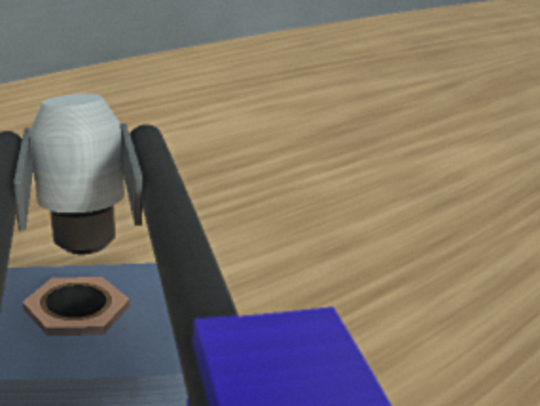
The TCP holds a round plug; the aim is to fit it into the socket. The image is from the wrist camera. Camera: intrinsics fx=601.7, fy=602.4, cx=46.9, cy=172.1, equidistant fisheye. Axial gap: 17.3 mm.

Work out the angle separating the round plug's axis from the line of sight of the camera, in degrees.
65.6°

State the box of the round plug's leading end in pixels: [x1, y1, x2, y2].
[63, 236, 106, 254]

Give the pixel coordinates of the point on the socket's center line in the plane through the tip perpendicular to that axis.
(73, 246)

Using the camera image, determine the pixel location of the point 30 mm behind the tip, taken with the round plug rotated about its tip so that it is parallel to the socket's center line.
(80, 138)

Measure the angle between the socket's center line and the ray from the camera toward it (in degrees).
57.7°

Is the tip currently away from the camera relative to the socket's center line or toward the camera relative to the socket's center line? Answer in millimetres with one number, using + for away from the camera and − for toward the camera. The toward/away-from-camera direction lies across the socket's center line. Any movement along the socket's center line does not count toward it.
0

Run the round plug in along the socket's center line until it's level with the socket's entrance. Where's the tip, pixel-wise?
(87, 299)

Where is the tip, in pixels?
(85, 245)

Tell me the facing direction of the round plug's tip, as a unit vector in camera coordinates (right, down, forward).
[0.10, 0.95, 0.30]

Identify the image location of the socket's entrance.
(75, 300)

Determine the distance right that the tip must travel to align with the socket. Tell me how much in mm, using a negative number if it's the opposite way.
-3

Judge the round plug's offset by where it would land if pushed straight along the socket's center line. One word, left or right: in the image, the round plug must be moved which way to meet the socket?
left
